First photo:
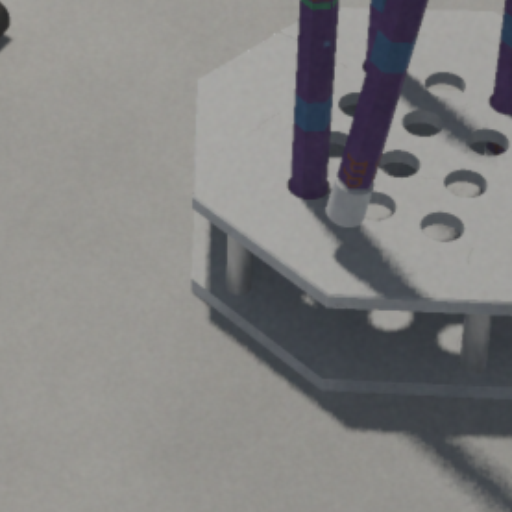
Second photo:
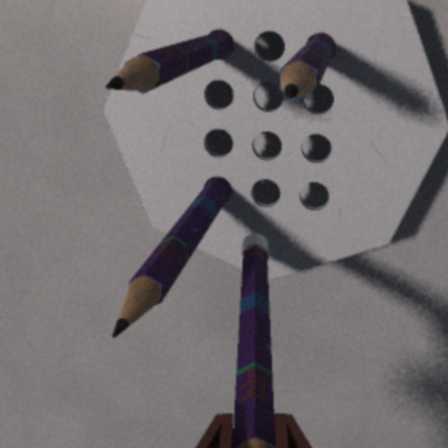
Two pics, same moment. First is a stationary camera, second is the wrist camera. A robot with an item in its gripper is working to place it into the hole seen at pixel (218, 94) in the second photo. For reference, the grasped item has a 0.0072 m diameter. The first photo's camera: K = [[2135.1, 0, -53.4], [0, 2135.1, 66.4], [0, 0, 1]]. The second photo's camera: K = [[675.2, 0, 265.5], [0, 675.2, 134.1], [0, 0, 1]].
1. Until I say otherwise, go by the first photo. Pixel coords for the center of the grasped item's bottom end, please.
(344, 217)
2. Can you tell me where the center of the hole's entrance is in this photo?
(358, 105)
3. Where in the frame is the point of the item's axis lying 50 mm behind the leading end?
(403, 12)
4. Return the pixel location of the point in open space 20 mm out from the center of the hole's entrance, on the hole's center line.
(364, 27)
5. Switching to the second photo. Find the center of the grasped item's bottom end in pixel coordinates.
(255, 244)
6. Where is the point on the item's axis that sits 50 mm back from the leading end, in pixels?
(254, 332)
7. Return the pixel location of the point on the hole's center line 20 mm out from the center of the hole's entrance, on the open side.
(202, 107)
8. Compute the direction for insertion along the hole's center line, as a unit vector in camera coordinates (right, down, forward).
[0.13, -0.20, 0.97]
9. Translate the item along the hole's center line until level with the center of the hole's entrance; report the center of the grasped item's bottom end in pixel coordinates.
(258, 235)
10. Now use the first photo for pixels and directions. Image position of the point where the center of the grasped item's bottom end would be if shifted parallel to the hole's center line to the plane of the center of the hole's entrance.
(342, 244)
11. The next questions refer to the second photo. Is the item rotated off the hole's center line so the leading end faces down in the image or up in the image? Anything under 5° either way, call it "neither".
neither
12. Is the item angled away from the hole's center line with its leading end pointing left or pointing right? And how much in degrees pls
left, 8.5°
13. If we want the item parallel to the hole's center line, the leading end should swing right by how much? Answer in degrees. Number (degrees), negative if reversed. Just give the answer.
+8.5
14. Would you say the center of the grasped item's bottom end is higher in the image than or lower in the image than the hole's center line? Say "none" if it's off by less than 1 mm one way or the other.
lower
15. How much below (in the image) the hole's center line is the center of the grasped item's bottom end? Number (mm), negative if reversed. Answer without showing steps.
+39.6
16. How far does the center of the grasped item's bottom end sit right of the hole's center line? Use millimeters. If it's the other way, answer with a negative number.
+10.8
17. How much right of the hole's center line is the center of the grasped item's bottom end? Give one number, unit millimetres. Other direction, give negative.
+10.8
